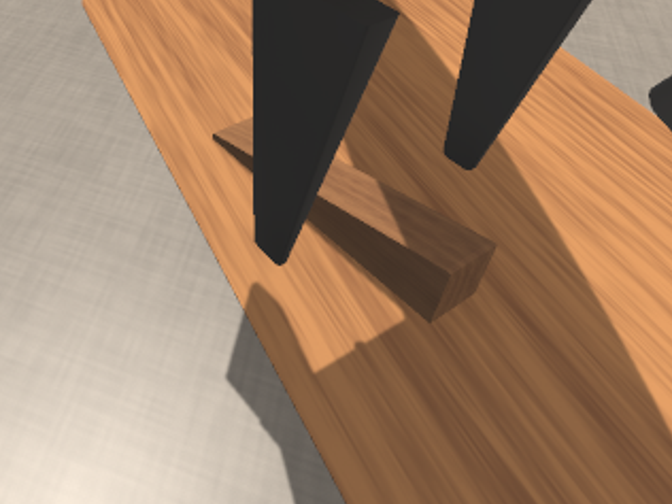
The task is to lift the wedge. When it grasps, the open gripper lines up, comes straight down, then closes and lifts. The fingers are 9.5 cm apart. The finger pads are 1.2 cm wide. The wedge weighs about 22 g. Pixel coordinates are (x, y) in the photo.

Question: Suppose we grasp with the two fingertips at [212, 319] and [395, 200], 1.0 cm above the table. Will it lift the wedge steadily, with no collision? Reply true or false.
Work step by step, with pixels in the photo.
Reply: Way in: clear.
The fingers overlap it by 0.9 cm from their tips.
Width at the pads: 2.3 cm
Once gripped, the pads press on it head-on.
Weight: about 22 g
Center of mass: [363, 215], 0.3 cm horizontally from the middle of where it's gripped
The pads can hold that.
Answer: true
